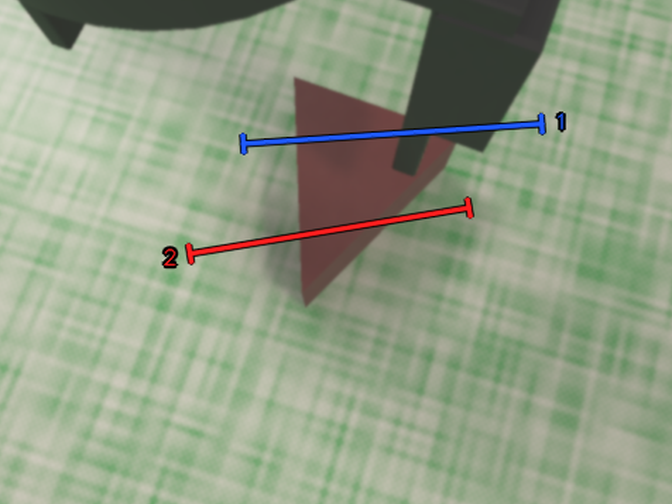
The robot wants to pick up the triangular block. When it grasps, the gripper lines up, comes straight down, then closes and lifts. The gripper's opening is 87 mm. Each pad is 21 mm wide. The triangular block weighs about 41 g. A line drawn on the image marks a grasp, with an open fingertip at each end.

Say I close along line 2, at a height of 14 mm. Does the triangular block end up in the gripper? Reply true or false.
true
